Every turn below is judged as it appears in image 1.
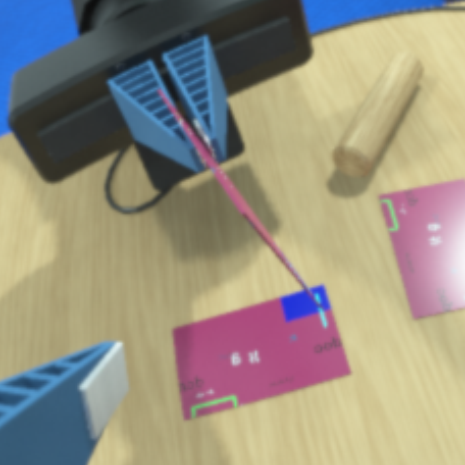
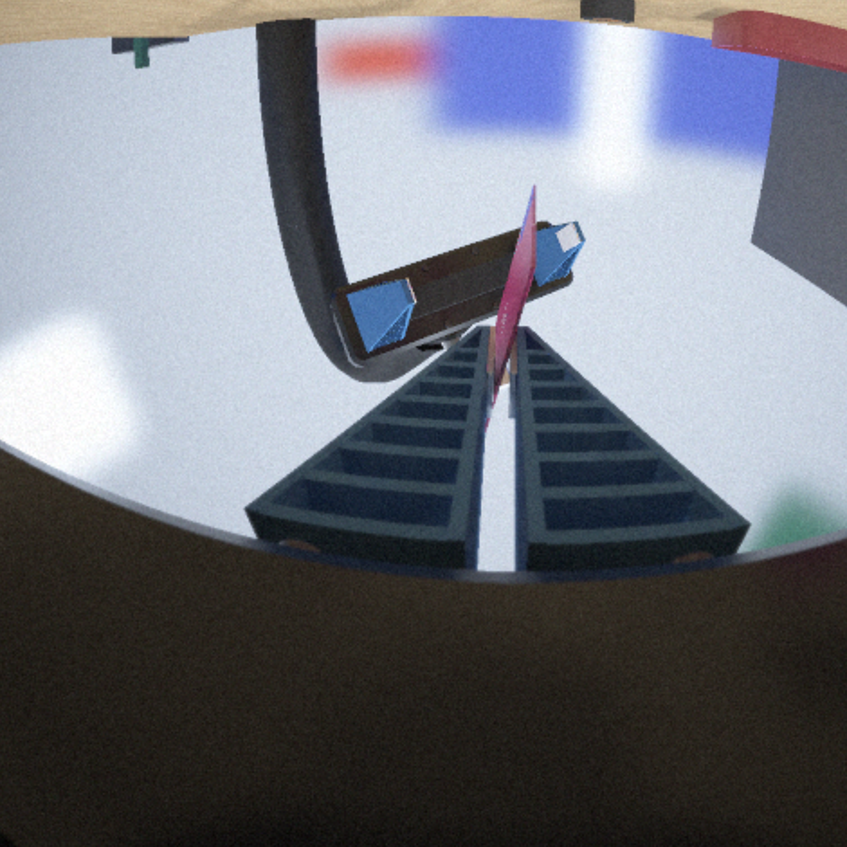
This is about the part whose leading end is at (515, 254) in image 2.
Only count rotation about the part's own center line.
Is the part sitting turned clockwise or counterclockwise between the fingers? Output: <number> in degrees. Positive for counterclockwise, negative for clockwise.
12
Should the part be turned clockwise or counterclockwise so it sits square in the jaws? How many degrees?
Clockwise, 12°
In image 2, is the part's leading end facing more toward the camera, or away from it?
Away
